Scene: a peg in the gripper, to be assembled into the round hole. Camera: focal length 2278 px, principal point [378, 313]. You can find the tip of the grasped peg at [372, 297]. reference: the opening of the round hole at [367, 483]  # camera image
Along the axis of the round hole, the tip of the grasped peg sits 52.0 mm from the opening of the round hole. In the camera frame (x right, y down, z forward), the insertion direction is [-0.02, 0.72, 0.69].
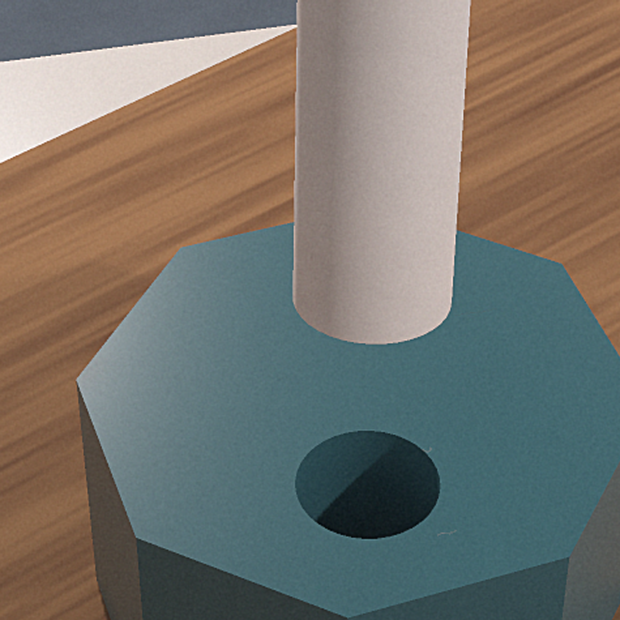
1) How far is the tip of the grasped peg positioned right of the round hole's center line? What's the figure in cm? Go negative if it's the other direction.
0.00
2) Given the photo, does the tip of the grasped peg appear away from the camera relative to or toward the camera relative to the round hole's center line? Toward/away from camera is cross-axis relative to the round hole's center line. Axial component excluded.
Toward
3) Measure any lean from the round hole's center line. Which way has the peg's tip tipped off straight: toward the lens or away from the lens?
Toward the lens, by 9°.
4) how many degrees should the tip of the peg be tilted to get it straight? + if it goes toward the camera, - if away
-9°
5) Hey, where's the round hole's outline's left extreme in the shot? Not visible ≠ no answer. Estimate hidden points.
[295, 481]
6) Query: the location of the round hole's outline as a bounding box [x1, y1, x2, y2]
[295, 430, 439, 538]
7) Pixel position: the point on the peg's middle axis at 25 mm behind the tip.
[377, 166]
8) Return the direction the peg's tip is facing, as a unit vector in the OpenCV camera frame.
[-0.03, 0.82, 0.57]
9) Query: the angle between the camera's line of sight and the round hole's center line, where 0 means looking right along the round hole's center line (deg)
42
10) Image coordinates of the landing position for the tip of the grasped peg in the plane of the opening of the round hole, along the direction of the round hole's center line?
[366, 509]
